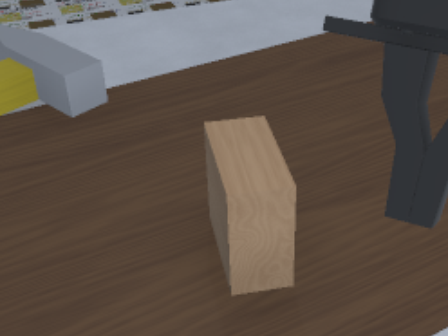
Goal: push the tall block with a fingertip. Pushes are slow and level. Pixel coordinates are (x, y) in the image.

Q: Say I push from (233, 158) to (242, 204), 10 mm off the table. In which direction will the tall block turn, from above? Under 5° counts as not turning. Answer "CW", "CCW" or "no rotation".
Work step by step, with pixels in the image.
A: In the image, it goes mostly down.
The center of mass is at (248, 203). Projected to the push's height, it's at (248, 234).
The push's line passes through the center of mass.
Pushing down, through the center of mass, slides it with almost no turn.
Answer: no rotation
